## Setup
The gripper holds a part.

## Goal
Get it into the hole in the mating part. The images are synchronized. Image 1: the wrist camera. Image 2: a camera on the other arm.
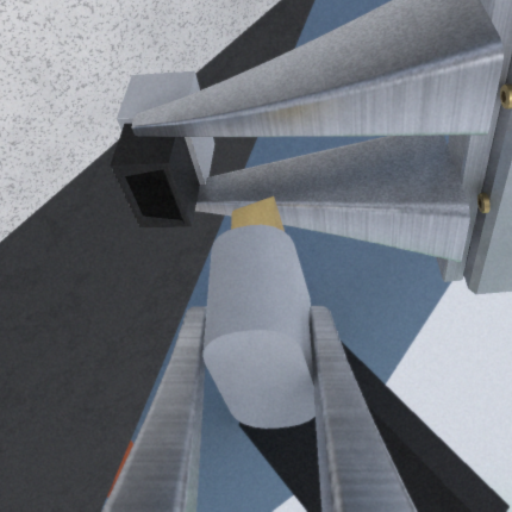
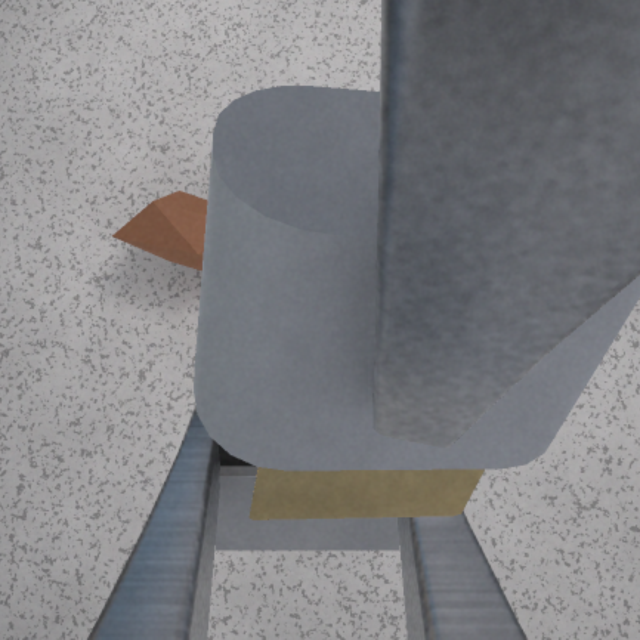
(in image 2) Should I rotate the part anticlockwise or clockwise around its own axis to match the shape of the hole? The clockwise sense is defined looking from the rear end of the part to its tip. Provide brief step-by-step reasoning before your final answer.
Across its tip, its midline runs from (253, 472) to (439, 470)
Matched to the hole, that would run from (253, 462) to (441, 479)
So it's rolled about 6° anticlockwise
Answer: Clockwise
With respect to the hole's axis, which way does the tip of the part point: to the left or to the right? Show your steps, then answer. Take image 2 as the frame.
Tip at (348, 471)
10 mm back along its center line: (371, 402)
If it were straight, that would be at (352, 391)
The difference has a component of 18.7 px to the right
At about 12.46 px/mm, that's 18.7 / 12.46 = 1.5 mm
Its rear end leans asin(1.5 / 10) = 9° that way, so its tip points to the left
Answer: Left
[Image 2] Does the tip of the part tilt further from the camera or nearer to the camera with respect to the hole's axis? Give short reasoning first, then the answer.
Tip at (348, 471)
10 mm back along its center line: (371, 402)
If it were straight, that would be at (352, 391)
The difference has a component of 9.1 px nearer to the camera
At about 9.5 px/mm, that's 9.1 / 9.5 = 1.0 mm
Its rear end leans asin(1.0 / 10) = 6° that way, so its tip points further from the camera
Answer: Further
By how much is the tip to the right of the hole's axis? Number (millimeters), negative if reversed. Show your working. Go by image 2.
Tip at (348, 471), hole at (307, 353)
Gap along the axis ≈ 11.9 mm
Pushed straight in, it lands at (344, 551)
Its miss has a component of 40.0 px to the right
Scale that way ≈ 8.85 px/mm
Offset = 40.0 / 8.85 = 4.5 mm
Answer: 4.5
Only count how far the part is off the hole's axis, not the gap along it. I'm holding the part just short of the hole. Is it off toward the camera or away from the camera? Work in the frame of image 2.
It's off toward the camera.
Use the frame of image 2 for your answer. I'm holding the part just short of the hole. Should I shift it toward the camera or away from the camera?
I should shift it away from the camera.
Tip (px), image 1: (262, 230)
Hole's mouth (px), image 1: (152, 198)
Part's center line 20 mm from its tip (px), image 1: (263, 311)
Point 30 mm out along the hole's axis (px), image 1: (121, 318)
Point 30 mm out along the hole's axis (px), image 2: (307, 147)
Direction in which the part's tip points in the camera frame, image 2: [-0.15, 0.78, 0.60]
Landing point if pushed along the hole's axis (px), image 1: (266, 185)
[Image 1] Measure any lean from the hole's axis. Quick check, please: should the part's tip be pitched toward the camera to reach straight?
Yes
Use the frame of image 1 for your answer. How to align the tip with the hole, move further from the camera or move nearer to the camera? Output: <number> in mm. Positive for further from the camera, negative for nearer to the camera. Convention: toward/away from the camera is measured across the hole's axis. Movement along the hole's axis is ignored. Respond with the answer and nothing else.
11.7
